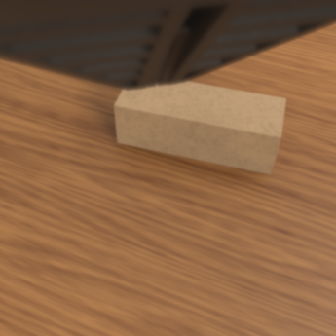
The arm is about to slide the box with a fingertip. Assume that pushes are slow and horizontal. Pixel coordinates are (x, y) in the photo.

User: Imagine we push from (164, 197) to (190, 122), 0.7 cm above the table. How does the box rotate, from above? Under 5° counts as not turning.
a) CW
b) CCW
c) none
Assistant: a
